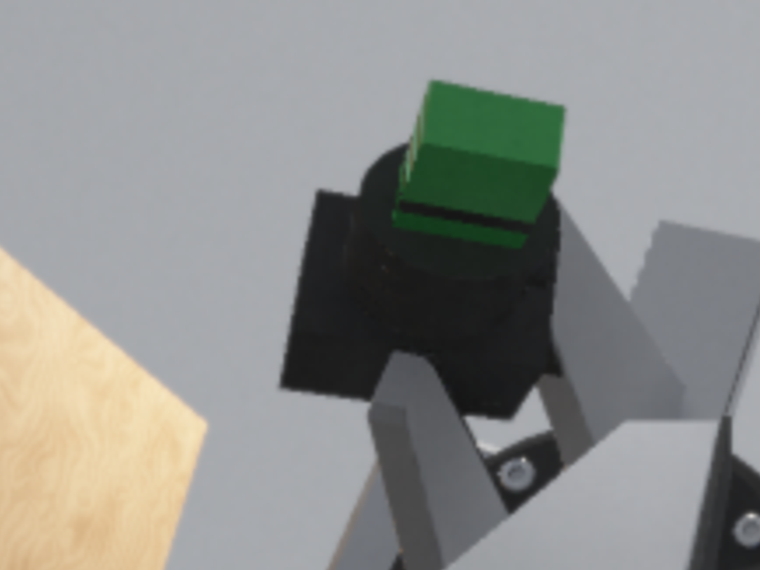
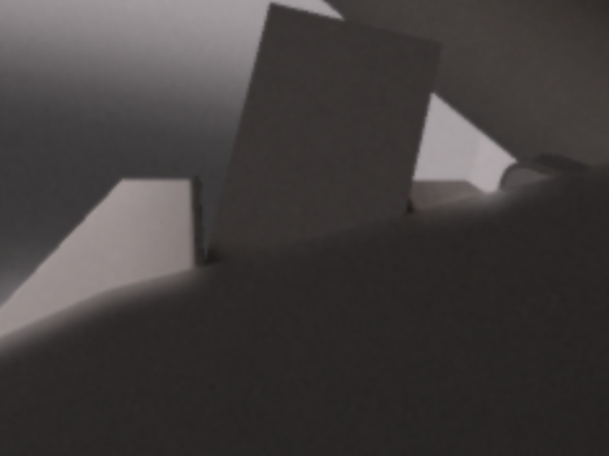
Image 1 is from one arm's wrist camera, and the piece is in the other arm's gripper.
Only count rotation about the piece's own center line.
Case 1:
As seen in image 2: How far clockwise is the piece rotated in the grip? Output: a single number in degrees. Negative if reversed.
14

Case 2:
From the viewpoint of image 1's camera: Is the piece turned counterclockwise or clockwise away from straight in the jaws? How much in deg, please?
14° counterclockwise

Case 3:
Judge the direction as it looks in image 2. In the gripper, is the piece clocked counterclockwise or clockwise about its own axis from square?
Clockwise

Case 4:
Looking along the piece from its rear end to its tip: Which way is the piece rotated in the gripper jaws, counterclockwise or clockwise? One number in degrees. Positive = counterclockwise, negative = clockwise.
-14
